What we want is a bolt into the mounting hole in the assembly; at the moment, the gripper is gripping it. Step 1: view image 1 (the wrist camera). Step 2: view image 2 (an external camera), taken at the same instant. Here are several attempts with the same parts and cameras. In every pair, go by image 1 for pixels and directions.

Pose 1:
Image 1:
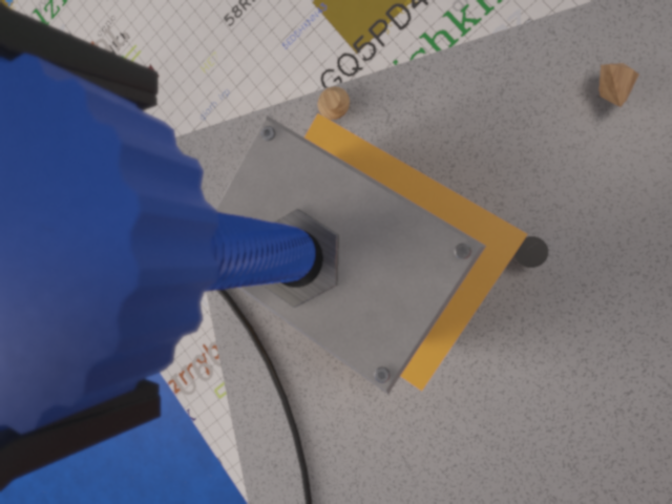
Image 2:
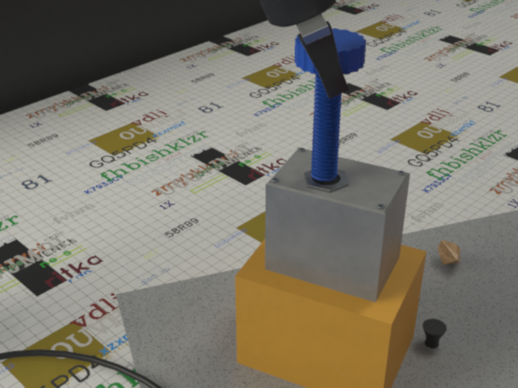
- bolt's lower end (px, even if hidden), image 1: [290, 253]

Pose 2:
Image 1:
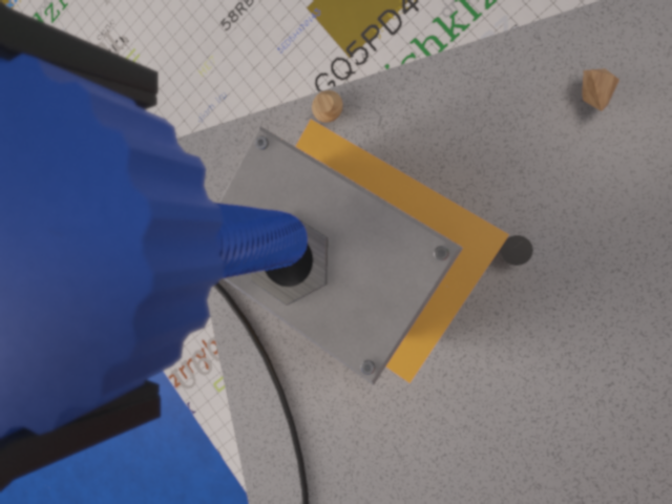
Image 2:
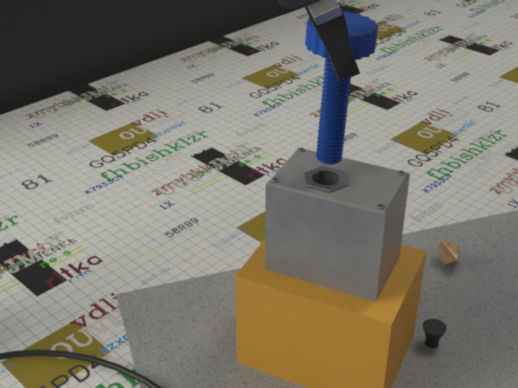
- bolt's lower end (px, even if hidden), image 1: [282, 239]

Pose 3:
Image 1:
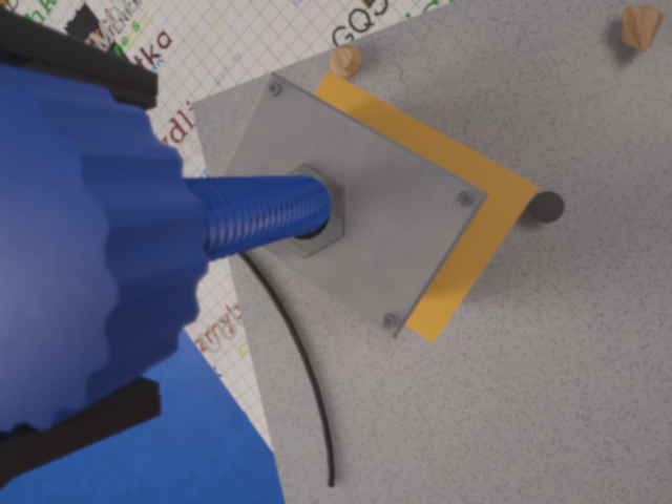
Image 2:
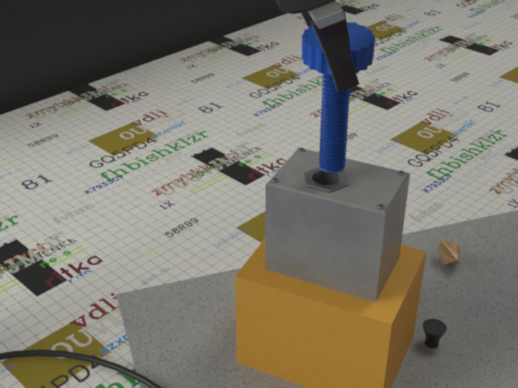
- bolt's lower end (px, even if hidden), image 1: [305, 203]

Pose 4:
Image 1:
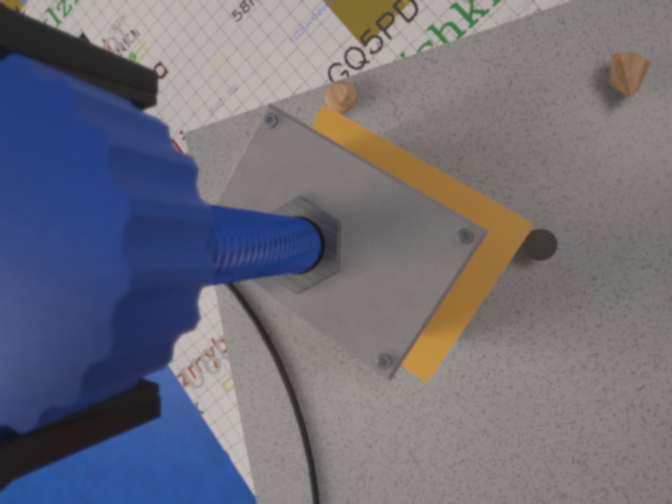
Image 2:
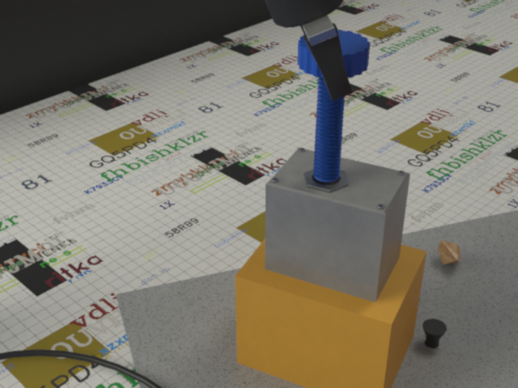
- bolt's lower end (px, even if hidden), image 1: [295, 245]
